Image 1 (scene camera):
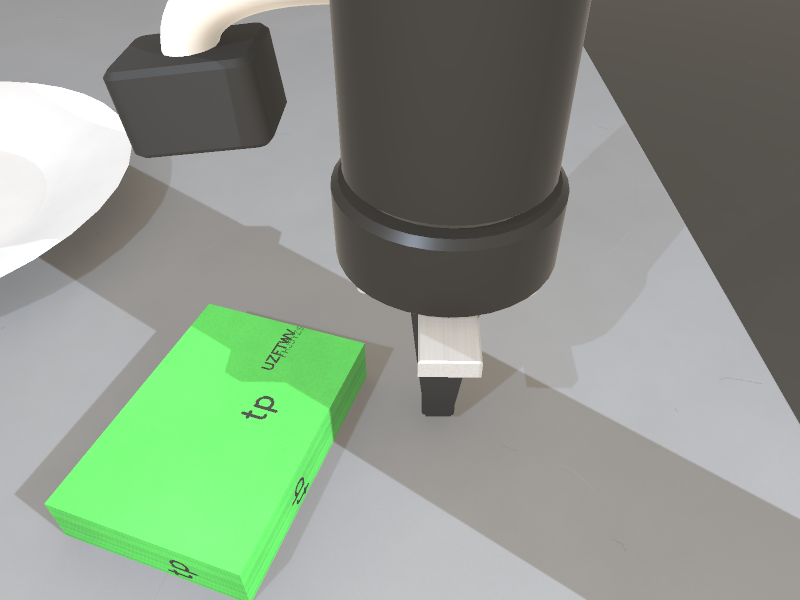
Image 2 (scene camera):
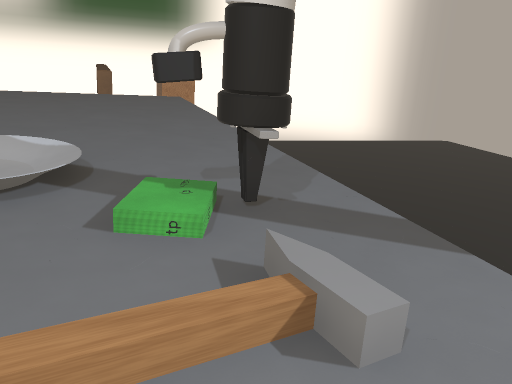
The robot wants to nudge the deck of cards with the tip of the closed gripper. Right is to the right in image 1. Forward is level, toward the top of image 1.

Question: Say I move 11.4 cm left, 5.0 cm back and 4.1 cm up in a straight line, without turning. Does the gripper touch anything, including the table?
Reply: Yes
